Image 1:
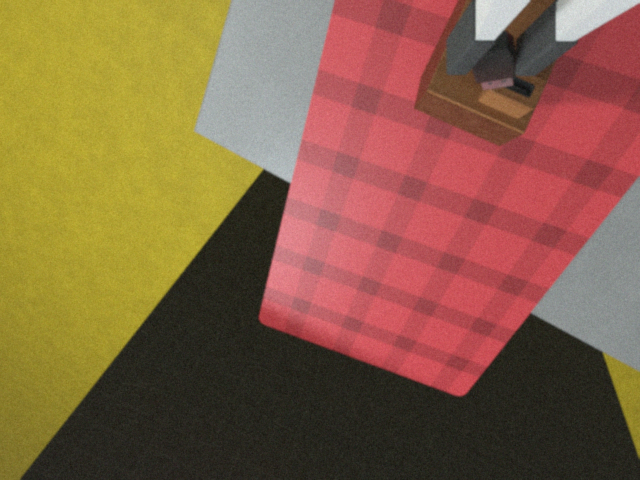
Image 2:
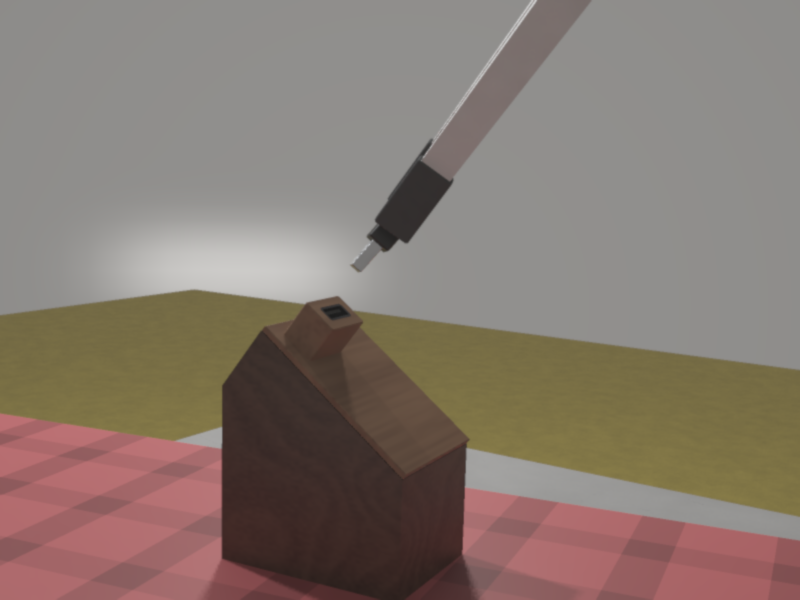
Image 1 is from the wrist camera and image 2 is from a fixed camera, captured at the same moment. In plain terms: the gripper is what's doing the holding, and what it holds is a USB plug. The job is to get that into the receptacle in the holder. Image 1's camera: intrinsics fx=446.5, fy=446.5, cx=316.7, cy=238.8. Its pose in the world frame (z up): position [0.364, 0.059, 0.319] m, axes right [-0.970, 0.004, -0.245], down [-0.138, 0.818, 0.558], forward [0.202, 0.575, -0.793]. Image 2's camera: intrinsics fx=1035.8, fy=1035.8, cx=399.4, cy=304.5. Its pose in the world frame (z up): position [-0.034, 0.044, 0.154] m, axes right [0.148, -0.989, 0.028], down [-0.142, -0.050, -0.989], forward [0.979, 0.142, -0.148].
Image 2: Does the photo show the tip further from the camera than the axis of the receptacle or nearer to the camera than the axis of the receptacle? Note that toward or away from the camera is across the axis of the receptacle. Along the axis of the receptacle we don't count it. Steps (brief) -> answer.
Image 2: tip at (355,268), receptacle at (335,312)
Image 1: tip at (497,83), receptacle at (518,85)
Let g be the gap along the axis, d the offset away from image 2's camera, and s the offset to the right in image 2
s ≈ -3.7 mm
In image 2 it looks 17.0 mm out along the axis: 0.9 g + 0.44 d = 17.0
In image 1 it looks -5.5 mm out along the axis: 0.49 g - 0.66 d + 0.56 s = -5.5
Solving: g = 12.0 mm, d = 14.1 mm
=> Further

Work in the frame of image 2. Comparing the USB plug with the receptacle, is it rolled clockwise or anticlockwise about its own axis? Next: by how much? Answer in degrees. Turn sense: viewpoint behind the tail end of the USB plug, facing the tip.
Anticlockwise, 23°

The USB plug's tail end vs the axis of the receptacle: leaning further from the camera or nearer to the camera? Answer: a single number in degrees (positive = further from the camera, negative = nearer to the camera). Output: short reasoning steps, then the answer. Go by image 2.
If it were straight, the USB plug would be seen about 67° from end-on
It's seen about 93° from end-on
Its tail end leans 93 - 67 = 26° further from the camera, so its tip points nearer to the camera
=> 26

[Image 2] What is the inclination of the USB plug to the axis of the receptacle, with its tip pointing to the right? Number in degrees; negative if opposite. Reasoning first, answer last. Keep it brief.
Tip at (355,268)
10 mm back along its center line: (373,248)
If it were straight, that would be at (370,248)
The difference has a component of 2.4 px to the right
At about 2.74 px/mm, that's 2.4 / 2.74 = 0.9 mm
Its tail end leans asin(0.9 / 10) = 5° that way, so its tip points to the left
=> -5
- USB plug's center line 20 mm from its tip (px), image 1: (493,61)
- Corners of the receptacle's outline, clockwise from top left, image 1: (508,75), (532,86), (528,95), (504,85)
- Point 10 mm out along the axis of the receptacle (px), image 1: (528,77)
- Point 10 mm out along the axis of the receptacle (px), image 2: (350,291)
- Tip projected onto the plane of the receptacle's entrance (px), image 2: (337,292)
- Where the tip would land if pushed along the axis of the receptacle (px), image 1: (487,92)

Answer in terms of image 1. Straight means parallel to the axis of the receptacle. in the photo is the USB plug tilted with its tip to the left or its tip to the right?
right

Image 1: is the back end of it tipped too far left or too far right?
left
